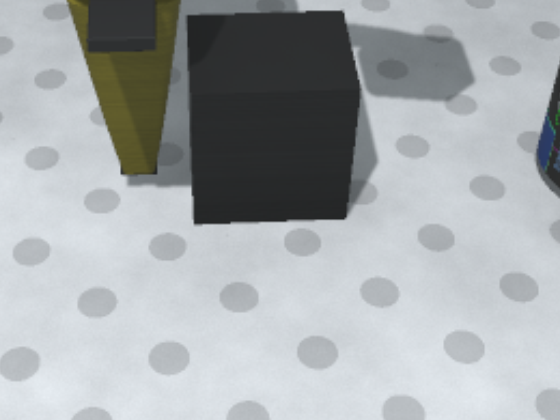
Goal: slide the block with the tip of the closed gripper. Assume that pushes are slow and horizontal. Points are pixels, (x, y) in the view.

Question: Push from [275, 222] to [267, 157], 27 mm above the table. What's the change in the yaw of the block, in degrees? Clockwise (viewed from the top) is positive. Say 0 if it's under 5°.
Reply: 0

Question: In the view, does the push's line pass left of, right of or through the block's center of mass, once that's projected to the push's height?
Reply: Through it

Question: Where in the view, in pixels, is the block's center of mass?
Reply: [267, 118]

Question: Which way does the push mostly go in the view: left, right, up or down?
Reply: up
